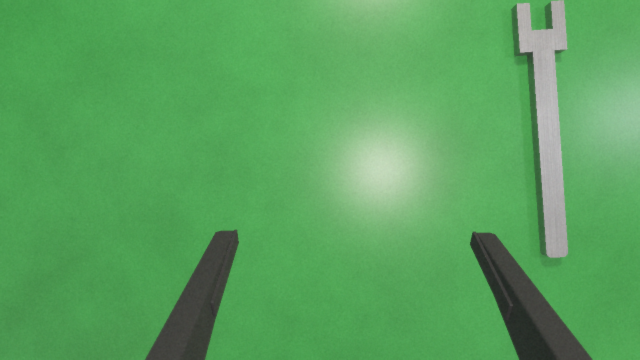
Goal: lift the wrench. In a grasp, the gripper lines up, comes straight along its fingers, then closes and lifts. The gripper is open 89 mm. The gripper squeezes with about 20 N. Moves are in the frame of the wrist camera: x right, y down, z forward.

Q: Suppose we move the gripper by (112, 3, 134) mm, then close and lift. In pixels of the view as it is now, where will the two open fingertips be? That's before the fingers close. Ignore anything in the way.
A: (432, 214) and (559, 215)

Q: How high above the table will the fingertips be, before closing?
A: 8 mm

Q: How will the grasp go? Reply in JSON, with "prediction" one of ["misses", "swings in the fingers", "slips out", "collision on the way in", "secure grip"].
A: {"prediction": "collision on the way in"}

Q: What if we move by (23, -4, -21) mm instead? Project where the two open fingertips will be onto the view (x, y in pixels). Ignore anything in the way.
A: (295, 233) and (564, 235)

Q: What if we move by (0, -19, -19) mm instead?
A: (226, 188) and (492, 189)

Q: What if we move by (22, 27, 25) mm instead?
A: (297, 289) and (498, 291)

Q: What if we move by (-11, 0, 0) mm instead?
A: (210, 235) and (443, 237)
